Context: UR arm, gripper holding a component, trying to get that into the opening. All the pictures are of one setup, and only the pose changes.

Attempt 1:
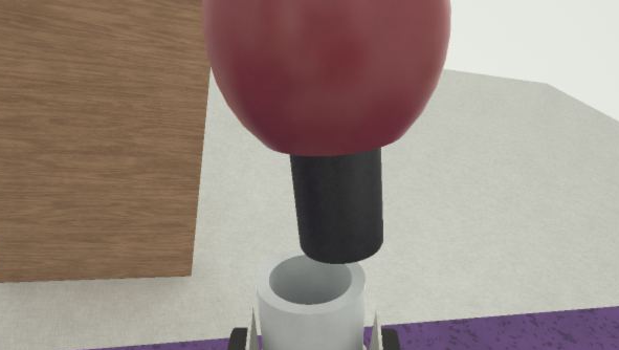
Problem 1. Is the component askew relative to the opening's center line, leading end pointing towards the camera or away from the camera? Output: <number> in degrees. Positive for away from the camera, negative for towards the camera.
-5
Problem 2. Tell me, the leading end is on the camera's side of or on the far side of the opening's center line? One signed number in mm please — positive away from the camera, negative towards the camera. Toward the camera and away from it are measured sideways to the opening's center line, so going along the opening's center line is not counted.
+1
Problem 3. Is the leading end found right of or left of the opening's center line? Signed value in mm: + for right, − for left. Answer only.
+6
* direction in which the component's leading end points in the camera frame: [0.08, 0.87, 0.48]
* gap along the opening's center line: 7 mm

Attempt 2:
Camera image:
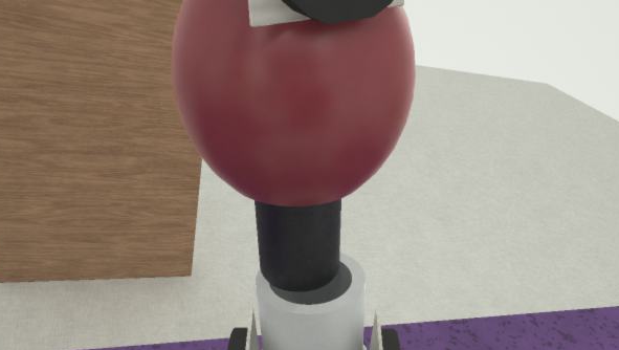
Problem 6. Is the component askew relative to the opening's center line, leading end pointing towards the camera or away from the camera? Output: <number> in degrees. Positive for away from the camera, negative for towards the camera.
+2
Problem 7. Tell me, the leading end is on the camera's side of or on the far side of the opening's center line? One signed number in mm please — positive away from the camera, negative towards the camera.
+3
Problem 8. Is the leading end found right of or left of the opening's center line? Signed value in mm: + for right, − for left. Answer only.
-2
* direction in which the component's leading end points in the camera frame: [0.00, 0.81, 0.59]
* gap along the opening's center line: 0 mm

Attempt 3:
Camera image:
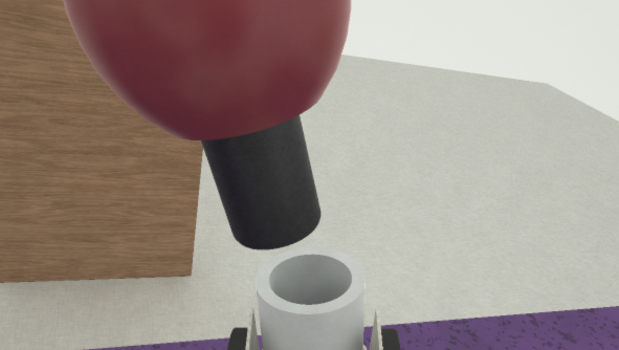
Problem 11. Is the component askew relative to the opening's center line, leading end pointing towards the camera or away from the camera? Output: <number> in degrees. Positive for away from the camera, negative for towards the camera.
-1
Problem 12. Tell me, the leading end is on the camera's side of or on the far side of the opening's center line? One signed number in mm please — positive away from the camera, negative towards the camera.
-3
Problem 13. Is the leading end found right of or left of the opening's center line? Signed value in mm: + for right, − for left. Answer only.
-5
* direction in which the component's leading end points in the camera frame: [0.19, 0.81, 0.55]
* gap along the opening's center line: 14 mm

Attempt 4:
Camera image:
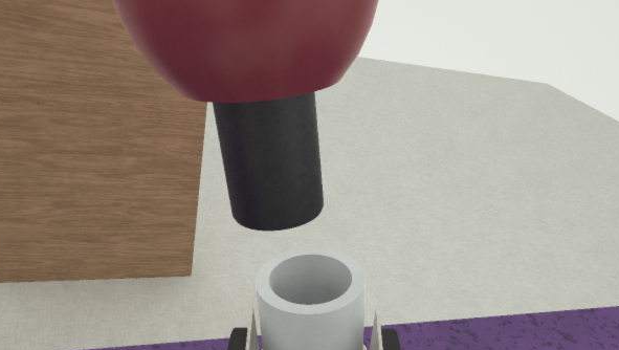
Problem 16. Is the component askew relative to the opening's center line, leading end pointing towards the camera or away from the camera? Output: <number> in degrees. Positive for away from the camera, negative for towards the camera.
-5
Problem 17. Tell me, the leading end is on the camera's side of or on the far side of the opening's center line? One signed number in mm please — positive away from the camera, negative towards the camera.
-3
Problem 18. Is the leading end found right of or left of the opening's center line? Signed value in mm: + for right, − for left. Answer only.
-5
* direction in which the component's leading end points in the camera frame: [0.08, 0.87, 0.49]
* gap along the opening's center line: 16 mm

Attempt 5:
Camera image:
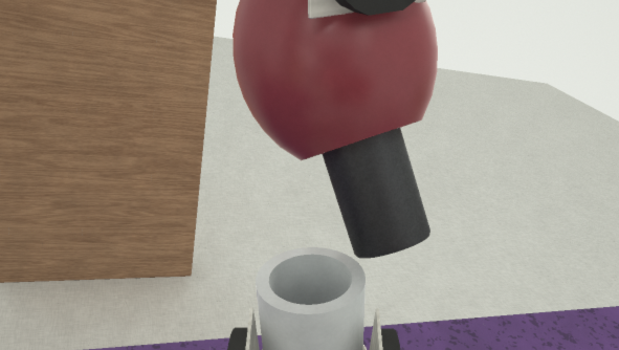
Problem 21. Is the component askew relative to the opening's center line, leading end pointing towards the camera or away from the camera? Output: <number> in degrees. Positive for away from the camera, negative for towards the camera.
-23
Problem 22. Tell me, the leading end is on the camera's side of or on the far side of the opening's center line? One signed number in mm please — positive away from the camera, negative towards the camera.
+6
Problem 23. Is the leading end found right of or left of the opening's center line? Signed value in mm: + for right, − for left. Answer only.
+15
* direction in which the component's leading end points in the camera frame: [0.31, 0.93, 0.17]
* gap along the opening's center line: 4 mm

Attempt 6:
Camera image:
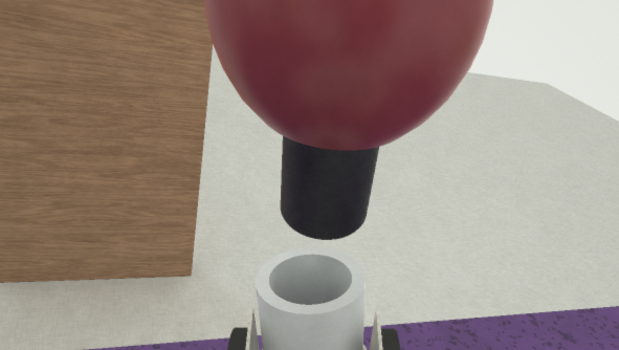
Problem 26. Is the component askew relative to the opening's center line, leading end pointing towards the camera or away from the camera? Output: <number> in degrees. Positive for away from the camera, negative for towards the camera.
+11
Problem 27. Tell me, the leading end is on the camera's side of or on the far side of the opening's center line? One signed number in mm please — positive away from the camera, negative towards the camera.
+1
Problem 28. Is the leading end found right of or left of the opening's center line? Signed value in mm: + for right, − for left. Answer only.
+3
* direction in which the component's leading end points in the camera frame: [-0.08, 0.71, 0.70]
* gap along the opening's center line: 13 mm

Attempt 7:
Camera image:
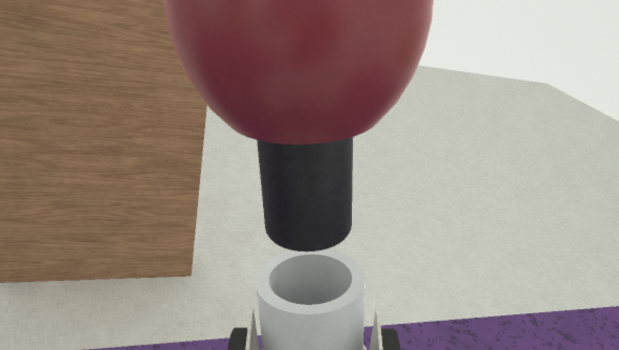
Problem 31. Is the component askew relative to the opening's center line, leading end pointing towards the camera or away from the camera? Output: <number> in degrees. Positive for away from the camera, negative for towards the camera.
0
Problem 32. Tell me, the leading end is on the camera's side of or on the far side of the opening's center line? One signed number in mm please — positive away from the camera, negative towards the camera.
0
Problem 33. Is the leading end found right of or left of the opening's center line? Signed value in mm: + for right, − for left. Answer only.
0
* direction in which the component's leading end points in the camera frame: [0.02, 0.83, 0.56]
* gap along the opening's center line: 11 mm
